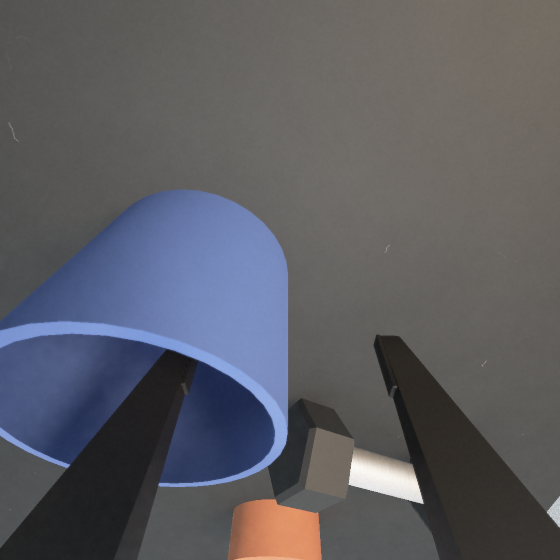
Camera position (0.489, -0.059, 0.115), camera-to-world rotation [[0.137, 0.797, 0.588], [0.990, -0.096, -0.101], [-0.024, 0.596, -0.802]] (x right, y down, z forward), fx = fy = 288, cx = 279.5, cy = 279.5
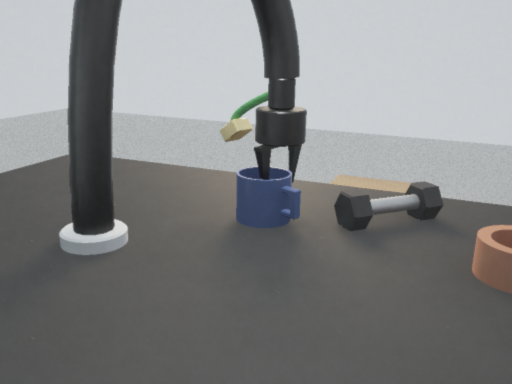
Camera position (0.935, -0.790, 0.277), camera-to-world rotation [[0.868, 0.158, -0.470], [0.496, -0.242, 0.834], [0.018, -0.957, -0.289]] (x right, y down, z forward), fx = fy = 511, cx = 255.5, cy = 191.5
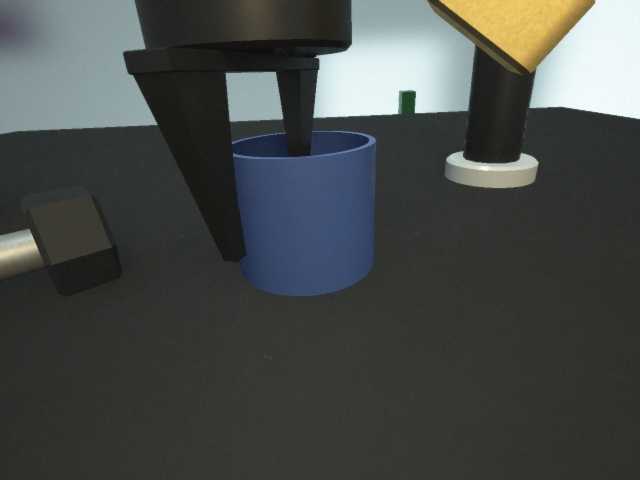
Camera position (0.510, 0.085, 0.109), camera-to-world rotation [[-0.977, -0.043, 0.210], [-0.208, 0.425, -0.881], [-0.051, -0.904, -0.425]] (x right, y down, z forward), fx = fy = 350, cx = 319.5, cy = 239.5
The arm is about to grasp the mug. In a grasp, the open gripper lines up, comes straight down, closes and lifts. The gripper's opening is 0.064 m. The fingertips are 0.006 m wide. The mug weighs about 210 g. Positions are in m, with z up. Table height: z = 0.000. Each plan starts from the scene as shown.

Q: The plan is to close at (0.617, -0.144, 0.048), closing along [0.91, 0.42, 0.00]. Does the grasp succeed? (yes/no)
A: no

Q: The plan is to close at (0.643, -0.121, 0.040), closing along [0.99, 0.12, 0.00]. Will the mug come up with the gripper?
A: No.

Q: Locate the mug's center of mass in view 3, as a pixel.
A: (296, 214)
